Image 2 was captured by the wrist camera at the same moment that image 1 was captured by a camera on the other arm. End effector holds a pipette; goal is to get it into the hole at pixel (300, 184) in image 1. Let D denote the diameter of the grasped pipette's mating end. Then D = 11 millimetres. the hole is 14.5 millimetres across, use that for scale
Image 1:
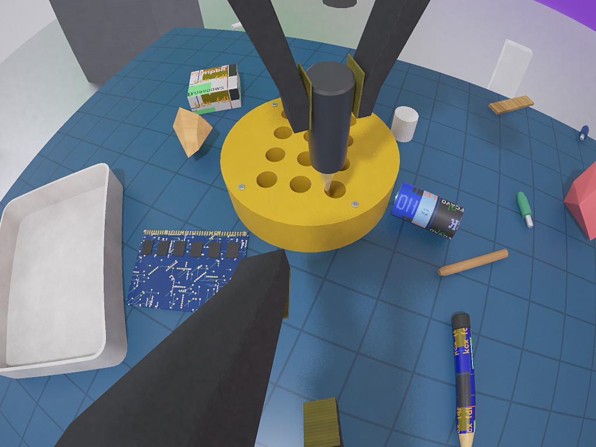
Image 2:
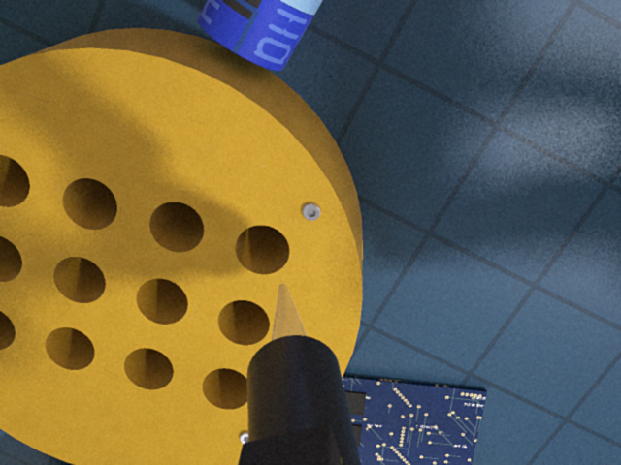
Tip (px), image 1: (326, 189)
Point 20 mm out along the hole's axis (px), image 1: (299, 164)
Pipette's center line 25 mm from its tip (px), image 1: (327, 169)
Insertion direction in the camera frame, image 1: [0.04, 0.51, 0.86]
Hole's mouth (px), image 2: (243, 323)
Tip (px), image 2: (283, 287)
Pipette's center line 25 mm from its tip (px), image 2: (289, 342)
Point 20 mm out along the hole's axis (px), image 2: (231, 363)
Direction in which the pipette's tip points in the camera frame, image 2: [-0.10, -0.43, 0.90]
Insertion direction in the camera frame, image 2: [0.06, -0.40, 0.91]
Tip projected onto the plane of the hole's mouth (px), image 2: (286, 272)
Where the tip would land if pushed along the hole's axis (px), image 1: (326, 197)

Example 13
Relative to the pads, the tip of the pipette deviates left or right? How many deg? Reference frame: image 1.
4° right

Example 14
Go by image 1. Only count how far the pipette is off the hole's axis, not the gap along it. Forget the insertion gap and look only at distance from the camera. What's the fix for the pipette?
Move it away from the camera.

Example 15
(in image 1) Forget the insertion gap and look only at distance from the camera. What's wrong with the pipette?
Too close to the camera.

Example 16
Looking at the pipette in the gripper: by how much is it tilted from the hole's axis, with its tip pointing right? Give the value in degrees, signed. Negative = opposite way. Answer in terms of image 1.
1

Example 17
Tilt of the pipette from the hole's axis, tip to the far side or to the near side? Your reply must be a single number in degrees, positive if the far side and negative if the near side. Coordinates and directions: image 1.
10

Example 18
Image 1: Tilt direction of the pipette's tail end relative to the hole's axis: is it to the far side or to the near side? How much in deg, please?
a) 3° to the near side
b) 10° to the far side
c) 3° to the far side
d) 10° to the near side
d

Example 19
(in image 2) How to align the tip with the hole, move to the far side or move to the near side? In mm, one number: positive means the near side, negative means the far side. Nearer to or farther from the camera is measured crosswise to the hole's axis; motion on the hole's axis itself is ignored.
-19

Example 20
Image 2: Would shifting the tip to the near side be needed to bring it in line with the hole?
No
